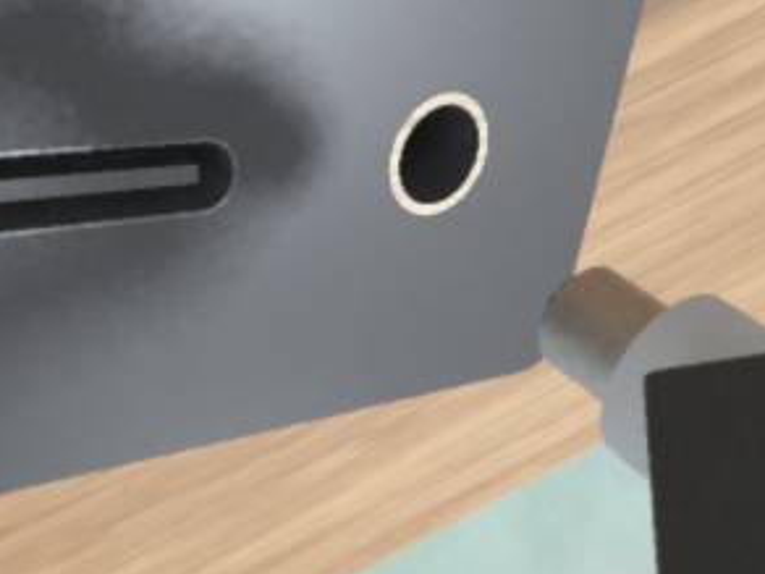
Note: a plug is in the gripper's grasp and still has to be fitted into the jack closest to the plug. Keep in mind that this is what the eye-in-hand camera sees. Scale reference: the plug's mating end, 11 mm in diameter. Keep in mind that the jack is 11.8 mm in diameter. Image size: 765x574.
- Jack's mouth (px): x=439, y=155
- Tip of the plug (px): x=570, y=309
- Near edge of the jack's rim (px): x=408, y=133
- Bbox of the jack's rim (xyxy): [398, 103, 479, 204]
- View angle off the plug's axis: 53.8°

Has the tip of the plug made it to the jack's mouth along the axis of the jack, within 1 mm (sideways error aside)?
No
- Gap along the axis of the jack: 30.2 mm
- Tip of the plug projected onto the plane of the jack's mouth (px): x=393, y=187
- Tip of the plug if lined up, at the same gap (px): x=619, y=272
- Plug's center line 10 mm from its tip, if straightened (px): x=639, y=357

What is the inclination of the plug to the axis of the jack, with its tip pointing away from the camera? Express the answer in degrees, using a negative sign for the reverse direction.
-0.6

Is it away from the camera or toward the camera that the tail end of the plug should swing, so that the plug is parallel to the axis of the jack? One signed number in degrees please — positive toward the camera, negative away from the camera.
+0.6

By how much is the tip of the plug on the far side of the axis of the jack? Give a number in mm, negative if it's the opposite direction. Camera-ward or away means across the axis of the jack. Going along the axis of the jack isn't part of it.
-3.6

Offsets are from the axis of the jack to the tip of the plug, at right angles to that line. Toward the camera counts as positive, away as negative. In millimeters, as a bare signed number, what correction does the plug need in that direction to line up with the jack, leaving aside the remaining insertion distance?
-3.6

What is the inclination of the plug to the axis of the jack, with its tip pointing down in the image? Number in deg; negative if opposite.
-0.3
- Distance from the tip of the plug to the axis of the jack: 6.8 mm
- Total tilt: 0.6°
